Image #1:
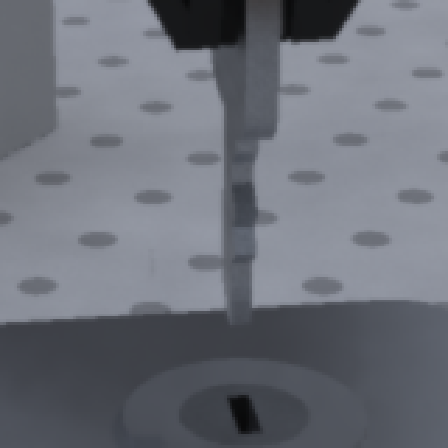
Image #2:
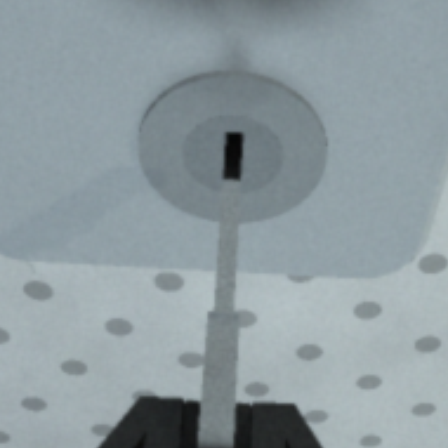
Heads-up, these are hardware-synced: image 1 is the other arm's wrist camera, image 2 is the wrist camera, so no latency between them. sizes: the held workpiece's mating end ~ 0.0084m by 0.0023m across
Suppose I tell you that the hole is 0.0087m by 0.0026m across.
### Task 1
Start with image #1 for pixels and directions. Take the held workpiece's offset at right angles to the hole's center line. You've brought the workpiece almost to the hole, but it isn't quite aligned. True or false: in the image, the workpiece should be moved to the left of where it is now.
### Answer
False
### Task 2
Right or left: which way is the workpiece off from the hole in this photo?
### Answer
It's off to the left.
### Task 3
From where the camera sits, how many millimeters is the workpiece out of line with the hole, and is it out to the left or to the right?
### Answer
0.8 mm, to the left
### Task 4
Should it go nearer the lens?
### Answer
Yes
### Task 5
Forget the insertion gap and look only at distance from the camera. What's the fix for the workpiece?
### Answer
Move it toward the camera.
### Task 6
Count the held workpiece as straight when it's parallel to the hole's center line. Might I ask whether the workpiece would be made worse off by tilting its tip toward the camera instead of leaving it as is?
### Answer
No
